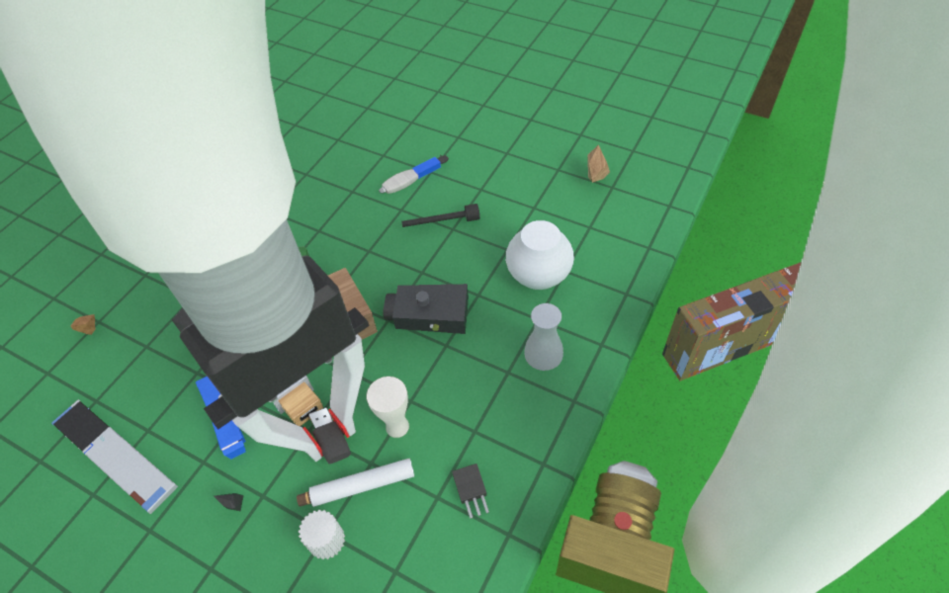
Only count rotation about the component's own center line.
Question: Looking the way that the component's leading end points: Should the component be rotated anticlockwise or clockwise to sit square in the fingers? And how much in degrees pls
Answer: anticlockwise, 15°
